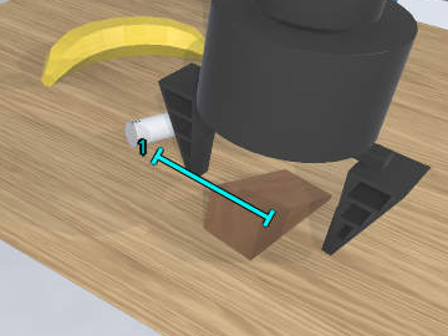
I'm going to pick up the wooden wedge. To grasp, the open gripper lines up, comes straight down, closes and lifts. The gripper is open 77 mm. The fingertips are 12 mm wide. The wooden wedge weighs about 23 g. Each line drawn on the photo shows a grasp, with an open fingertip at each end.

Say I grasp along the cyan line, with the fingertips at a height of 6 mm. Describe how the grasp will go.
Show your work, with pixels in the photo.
Open fingertips: (157, 156) and (268, 218)
Way in: a finger hits the wooden wedge at (272, 203).
Answer: A finger hits the wooden wedge on the way in.
